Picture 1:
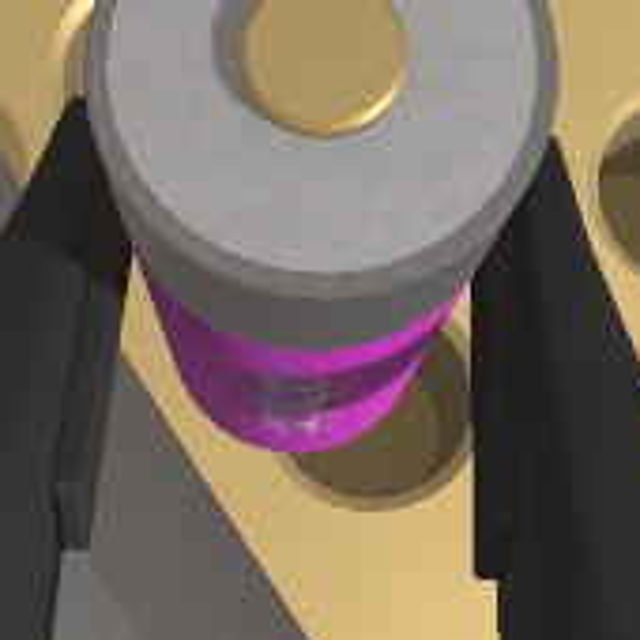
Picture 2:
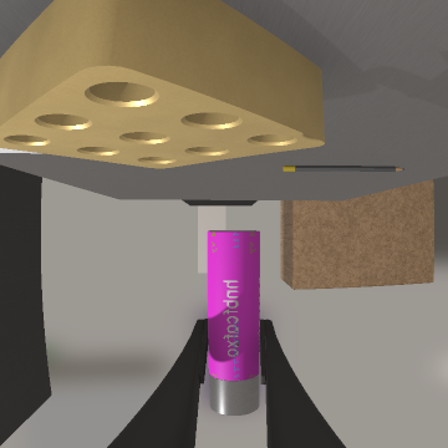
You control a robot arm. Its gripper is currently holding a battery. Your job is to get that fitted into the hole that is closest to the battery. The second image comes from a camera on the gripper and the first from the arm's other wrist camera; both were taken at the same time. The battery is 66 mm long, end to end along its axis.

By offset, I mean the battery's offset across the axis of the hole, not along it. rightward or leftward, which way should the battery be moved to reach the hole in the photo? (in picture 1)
rightward
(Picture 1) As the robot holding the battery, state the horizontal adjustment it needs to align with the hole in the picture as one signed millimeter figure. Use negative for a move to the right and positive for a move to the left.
-8 mm
